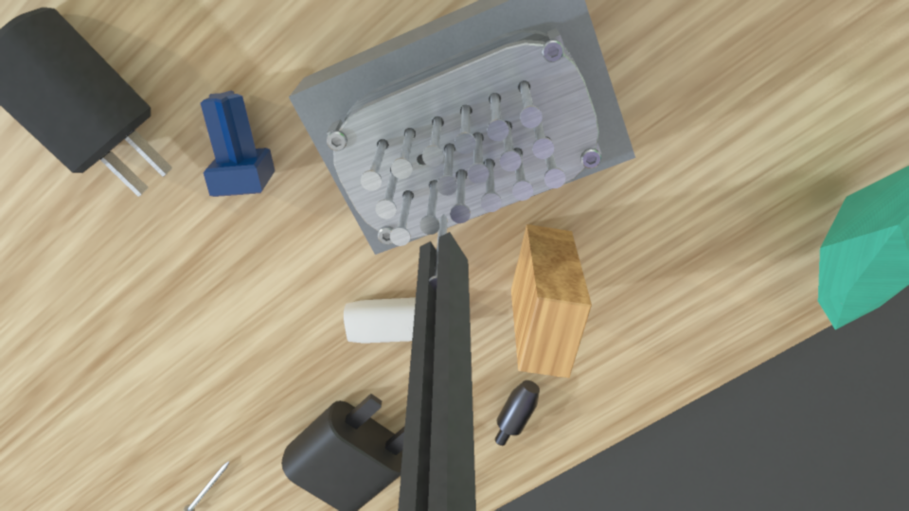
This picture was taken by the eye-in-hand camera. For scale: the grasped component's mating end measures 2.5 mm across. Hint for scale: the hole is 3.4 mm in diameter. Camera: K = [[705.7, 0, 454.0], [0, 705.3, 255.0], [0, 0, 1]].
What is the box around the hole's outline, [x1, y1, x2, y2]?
[416, 154, 428, 165]
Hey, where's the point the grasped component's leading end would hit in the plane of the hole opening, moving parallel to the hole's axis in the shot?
(444, 203)
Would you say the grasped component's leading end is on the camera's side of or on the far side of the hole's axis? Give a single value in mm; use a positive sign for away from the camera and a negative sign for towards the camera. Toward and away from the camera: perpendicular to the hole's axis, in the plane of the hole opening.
13.4
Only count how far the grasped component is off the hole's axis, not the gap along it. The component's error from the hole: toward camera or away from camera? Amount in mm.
Away from camera, 13.4 mm.
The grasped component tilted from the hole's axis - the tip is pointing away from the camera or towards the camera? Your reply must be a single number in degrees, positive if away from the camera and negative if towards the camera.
0
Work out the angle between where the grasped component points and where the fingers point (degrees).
3°
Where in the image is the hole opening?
(422, 159)
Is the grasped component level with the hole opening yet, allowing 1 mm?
no
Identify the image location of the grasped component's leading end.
(444, 214)
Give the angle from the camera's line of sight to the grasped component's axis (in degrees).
26°
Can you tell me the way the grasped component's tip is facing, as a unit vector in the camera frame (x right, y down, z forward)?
[0.02, -0.49, 0.87]
